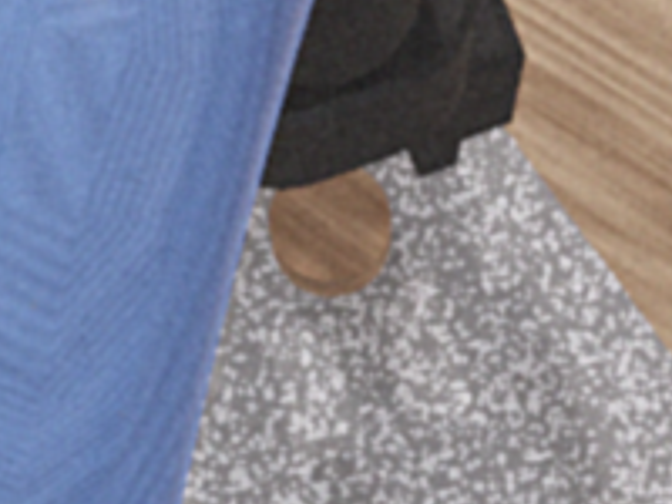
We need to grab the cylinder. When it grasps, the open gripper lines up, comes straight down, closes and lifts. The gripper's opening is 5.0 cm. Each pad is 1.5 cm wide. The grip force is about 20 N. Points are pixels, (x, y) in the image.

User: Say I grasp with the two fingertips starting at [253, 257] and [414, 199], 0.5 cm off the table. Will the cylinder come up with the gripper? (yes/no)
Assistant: yes
